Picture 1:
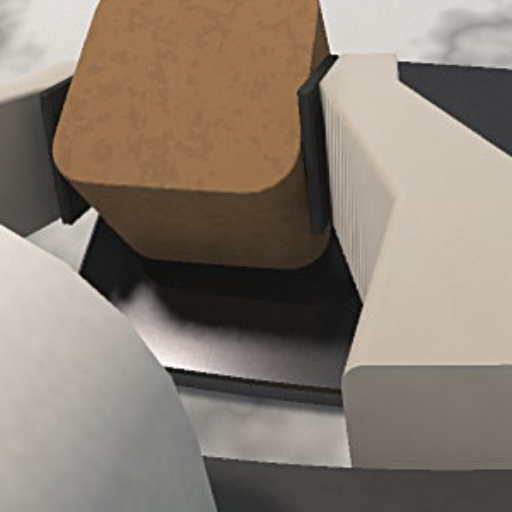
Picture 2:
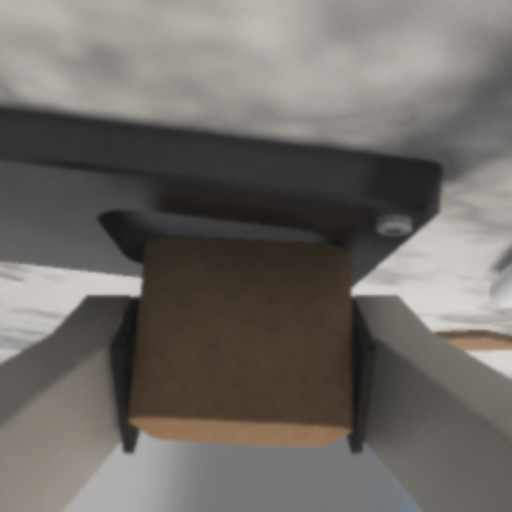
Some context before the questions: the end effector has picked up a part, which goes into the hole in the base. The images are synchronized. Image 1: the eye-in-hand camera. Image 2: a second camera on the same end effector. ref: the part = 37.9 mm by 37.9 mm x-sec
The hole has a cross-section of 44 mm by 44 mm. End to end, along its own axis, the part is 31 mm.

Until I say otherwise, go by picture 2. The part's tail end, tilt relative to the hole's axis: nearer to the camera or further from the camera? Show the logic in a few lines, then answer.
If it were straight, the part would be seen about 78° from end-on
It's seen about 68° from end-on
Its tail end leans 78 - 68 = 10° nearer to the camera, so its leading end points further from the camera
Answer: Nearer
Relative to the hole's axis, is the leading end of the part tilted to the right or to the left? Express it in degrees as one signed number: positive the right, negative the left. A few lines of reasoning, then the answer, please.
Leading end at (246, 280)
30 mm back along its center line: (239, 427)
If it were straight, that would be at (229, 427)
The difference has a component of 8.7 px to the right
At about 5.08 px/mm, that's 8.7 / 5.08 = 1.7 mm
Its tail end leans asin(1.7 / 30) = 3° that way, so its leading end points to the left
Answer: -3
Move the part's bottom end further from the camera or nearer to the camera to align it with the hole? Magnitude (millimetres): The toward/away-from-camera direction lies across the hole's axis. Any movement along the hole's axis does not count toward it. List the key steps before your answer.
Picture 2: leading end at (246, 280), hole at (221, 253)
Picture 1: leading end at (234, 167), hole at (265, 192)
Let g be the gap along the axis, d the offset away from picture 2's camera, and s the offset to the right in picture 2
s ≈ 5.7 mm
In picture 2 it looks 4.7 mm out along the axis: 0.97 g + 0.24 d - 0.01 s = 4.7
In picture 1 it looks 5.6 mm out along the axis: 0.58 g + 0.76 d + 0.29 s = 5.6
Solving: g = 4.5 mm, d = 1.8 mm
Answer: Nearer, 1.8 mm
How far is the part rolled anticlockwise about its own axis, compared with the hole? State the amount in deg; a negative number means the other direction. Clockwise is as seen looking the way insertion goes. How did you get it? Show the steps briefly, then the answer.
Across its leading end, its midline runs from (154, 276) to (339, 285)
Matched to the hole, that would run from (153, 275) to (338, 286)
So it's rolled about 1° anticlockwise
Answer: 1
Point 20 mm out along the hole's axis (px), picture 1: (251, 123)
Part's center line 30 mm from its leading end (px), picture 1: (188, 77)
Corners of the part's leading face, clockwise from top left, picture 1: (160, 77), (345, 81), (326, 271), (119, 255)
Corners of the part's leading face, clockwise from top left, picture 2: (138, 233), (359, 244), (324, 314), (165, 306)
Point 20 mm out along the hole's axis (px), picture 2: (210, 352)
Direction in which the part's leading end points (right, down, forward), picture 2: [0.05, -0.97, 0.23]
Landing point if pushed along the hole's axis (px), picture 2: (249, 259)
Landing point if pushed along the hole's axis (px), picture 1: (237, 181)
